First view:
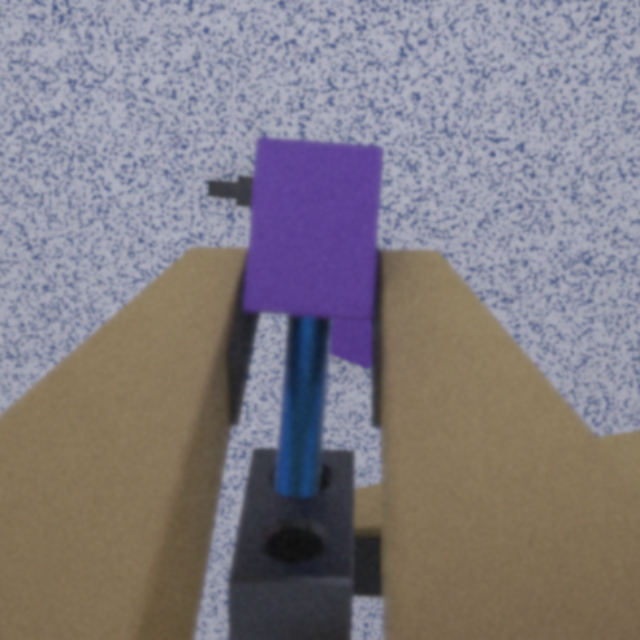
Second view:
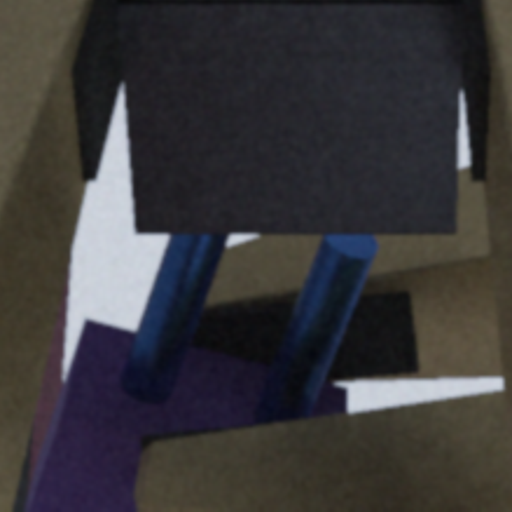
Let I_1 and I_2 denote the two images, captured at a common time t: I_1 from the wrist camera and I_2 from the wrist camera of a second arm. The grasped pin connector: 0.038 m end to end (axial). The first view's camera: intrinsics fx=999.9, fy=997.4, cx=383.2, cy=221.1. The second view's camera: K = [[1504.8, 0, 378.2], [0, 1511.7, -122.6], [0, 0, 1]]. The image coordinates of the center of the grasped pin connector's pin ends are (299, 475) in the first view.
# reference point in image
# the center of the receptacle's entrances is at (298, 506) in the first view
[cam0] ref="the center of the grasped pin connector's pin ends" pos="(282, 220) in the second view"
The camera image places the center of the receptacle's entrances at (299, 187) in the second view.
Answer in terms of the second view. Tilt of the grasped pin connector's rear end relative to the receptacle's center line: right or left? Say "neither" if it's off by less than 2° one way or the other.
left
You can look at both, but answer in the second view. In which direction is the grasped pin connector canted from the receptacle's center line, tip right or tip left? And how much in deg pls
right, 19°
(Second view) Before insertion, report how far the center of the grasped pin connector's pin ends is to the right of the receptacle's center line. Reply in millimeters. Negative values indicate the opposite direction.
-1.4
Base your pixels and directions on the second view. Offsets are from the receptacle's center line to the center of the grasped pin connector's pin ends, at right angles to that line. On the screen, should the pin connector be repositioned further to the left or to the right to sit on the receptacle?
It should be repositioned further to the right.
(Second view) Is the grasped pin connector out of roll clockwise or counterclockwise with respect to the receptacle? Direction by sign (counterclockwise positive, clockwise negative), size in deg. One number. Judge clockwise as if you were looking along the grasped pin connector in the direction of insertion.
0
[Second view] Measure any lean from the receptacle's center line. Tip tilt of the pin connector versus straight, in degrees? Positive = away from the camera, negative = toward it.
+2°
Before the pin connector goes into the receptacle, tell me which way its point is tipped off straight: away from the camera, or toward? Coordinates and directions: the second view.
Away
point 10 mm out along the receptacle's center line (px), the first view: (298, 430)
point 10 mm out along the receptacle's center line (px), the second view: (301, 285)
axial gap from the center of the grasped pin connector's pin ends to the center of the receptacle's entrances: 3.2 mm
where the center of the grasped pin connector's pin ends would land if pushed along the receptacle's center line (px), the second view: (281, 187)
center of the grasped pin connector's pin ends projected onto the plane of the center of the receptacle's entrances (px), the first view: (299, 499)
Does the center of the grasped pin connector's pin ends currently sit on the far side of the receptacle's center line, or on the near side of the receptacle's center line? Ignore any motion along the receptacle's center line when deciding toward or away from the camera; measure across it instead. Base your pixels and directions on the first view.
far side
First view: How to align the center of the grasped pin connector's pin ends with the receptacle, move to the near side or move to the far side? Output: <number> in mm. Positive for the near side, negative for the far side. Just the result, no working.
1.4
